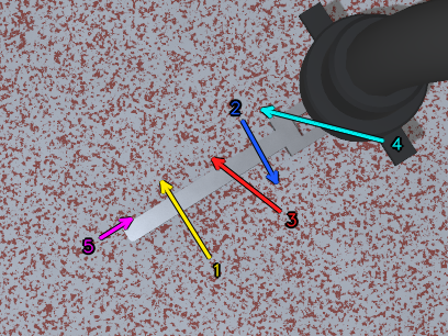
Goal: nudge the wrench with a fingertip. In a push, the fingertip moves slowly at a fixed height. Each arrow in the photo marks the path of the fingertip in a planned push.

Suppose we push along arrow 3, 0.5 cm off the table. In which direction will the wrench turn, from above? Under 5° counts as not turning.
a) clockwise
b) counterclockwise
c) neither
c
